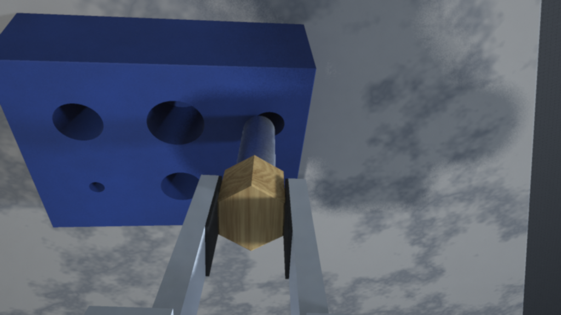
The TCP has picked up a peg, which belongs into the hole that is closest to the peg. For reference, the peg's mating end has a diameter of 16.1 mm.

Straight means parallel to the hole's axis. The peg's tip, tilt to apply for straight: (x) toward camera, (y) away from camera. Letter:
x
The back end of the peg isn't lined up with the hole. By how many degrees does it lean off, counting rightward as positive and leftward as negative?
-3°
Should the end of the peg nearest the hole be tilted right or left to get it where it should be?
left
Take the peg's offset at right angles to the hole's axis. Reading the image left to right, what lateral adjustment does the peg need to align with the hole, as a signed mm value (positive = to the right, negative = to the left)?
+5.0 mm
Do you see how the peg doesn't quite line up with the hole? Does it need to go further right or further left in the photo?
It needs to go further right.
